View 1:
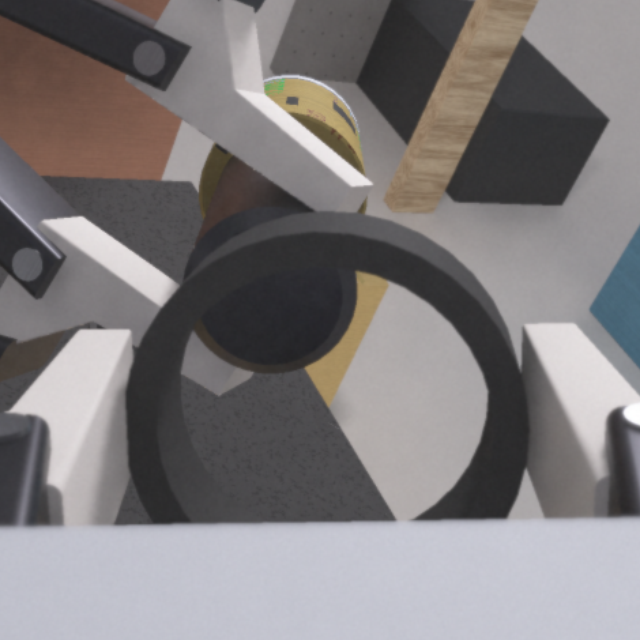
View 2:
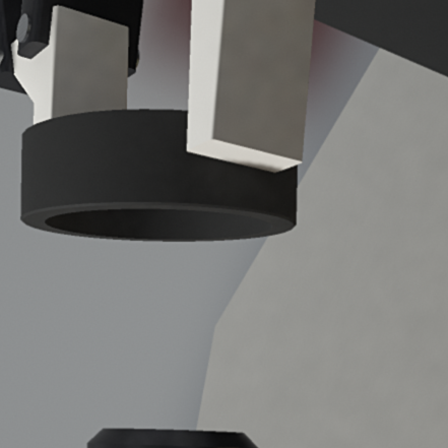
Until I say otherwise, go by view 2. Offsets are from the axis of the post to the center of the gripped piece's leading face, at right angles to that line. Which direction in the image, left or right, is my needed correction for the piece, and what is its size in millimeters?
Right, 3 mm
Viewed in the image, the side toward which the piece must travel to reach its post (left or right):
Right
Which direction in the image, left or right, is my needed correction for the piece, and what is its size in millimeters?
Right, 3 mm
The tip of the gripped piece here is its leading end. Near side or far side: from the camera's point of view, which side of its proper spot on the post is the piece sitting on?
Far side
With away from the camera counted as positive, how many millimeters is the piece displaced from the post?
7 mm
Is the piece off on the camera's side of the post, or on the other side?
the other side
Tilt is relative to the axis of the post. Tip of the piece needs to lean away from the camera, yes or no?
No
